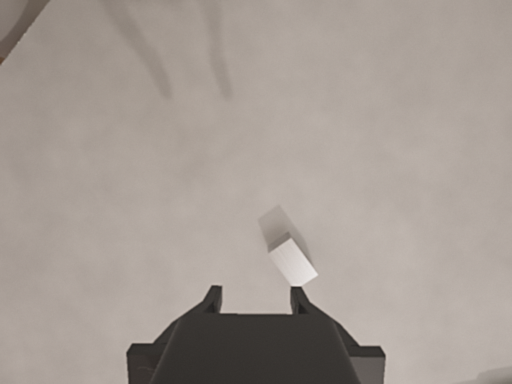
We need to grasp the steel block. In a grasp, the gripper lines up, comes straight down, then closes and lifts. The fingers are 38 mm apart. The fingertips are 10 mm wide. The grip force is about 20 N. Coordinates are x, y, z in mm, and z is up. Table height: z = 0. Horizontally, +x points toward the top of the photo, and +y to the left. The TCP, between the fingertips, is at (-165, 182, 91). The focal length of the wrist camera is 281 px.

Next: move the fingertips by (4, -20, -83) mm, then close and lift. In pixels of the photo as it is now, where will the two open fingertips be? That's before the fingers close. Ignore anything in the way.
(258, 239) and (302, 239)

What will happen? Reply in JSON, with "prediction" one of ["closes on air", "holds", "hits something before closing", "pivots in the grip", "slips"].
{"prediction": "slips"}

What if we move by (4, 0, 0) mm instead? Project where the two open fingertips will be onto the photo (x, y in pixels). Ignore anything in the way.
(223, 286) and (290, 287)

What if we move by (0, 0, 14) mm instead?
(219, 307) and (293, 308)
